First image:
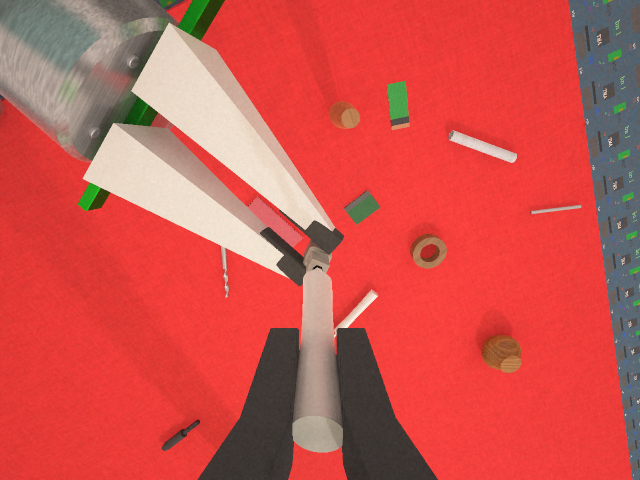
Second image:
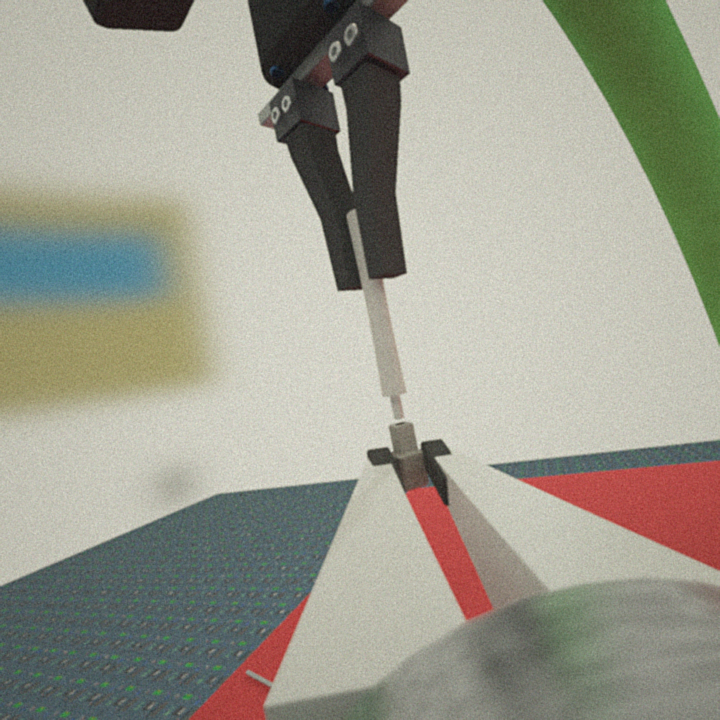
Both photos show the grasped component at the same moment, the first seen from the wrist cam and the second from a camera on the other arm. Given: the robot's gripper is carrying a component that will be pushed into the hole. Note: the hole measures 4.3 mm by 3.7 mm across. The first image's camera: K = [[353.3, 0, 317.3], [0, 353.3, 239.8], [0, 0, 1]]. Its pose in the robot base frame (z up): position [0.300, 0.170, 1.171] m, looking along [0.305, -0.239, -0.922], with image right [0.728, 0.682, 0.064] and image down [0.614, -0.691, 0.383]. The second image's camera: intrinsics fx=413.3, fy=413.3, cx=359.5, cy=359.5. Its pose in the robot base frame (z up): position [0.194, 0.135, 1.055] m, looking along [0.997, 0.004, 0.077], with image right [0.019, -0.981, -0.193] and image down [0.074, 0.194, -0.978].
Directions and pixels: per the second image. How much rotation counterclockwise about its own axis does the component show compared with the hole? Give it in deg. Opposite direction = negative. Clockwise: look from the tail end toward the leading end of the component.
0
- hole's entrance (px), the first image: (317, 270)
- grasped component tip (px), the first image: (317, 271)
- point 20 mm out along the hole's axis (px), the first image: (317, 292)
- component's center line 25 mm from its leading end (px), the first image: (317, 301)
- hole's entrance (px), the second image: (400, 423)
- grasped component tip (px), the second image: (399, 418)
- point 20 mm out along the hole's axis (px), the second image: (390, 371)
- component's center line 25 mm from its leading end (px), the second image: (386, 353)
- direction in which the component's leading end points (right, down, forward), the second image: [0.19, 0.98, 0.01]
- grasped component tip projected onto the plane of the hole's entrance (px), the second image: (400, 423)
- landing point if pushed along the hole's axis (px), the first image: (317, 269)
